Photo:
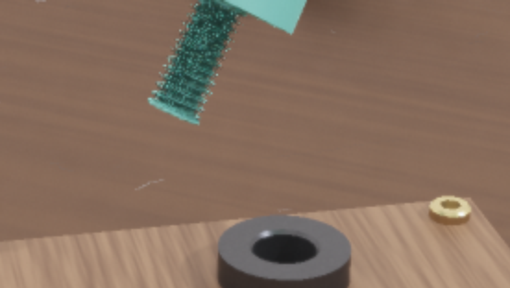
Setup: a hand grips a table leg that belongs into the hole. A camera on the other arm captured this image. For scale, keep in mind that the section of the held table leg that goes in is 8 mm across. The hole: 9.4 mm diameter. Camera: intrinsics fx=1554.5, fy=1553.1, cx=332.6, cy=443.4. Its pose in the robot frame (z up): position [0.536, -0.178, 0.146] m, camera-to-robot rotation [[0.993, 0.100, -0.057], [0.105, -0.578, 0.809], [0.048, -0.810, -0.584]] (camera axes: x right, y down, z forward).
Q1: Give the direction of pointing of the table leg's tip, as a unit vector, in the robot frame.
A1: [-0.35, -0.39, -0.86]
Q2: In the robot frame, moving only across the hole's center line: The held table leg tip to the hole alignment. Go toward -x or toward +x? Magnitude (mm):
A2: 16 mm +x
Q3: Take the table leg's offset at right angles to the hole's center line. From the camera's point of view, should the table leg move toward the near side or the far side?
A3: Toward the near side.
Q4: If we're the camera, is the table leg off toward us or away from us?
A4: away from us
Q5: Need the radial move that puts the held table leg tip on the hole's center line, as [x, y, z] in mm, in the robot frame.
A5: [16.2, 0.4, 0.0]
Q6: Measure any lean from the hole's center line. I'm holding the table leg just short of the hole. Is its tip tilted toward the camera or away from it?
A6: Toward the camera.
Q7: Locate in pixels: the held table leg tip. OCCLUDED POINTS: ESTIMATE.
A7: (172, 113)
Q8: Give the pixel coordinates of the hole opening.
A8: (284, 246)
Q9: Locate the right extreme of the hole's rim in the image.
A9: (316, 246)
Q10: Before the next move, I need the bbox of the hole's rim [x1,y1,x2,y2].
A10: [252, 231, 316, 262]
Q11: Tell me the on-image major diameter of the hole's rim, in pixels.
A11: 64
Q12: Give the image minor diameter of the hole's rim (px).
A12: 31
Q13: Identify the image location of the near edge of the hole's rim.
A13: (285, 262)
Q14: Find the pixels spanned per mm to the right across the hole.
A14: 6.9
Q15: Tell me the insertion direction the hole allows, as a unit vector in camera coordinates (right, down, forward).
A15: [-0.05, 0.81, 0.58]
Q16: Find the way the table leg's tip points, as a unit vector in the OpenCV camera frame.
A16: [-0.42, 0.88, 0.21]
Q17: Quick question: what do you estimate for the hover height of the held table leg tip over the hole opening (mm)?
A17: 19
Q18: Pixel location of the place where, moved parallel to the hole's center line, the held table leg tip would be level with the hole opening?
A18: (174, 237)
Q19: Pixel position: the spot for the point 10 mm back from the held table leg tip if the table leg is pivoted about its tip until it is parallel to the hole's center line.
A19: (171, 44)
